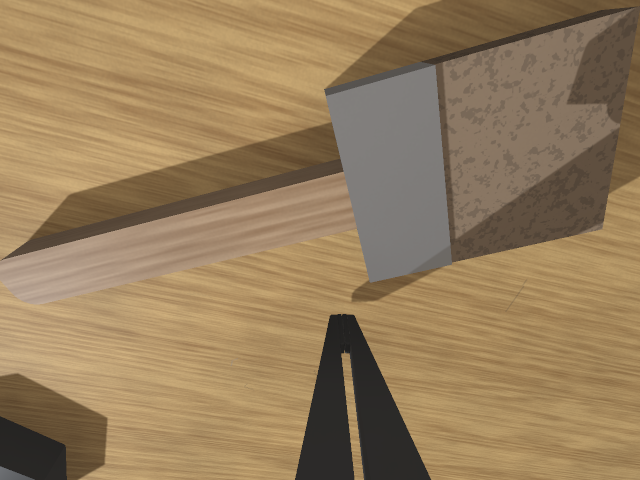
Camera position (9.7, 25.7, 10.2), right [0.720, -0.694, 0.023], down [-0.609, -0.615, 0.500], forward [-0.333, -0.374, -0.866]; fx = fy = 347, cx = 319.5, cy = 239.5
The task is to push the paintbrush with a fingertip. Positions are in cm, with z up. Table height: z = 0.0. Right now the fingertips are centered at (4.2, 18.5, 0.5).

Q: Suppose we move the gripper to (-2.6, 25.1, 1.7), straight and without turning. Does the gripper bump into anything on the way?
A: No

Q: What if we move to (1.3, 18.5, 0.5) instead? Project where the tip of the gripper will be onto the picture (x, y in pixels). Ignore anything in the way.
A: (287, 357)
